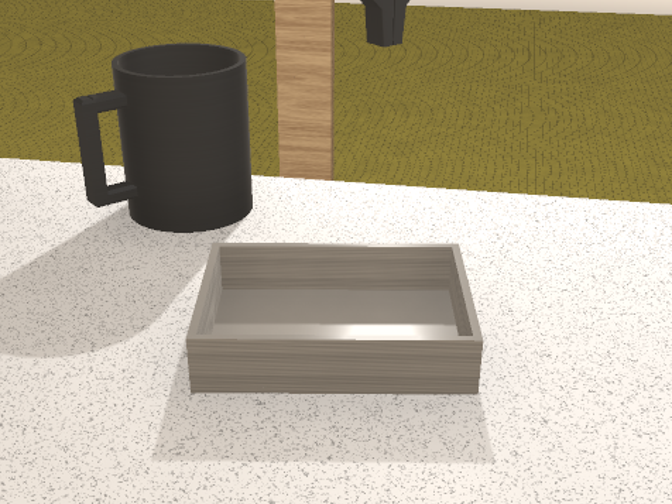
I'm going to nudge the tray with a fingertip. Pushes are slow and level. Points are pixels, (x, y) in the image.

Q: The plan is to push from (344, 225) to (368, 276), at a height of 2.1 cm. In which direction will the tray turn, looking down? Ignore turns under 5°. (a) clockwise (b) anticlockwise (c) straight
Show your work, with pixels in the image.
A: In the image, it goes mostly down.
The center of mass is at (334, 321). Projected to the push's height, it's at (334, 300).
The push's line passes right of the center of mass.
Pushing down, right of the center of mass, turns it clockwise.
Answer: a
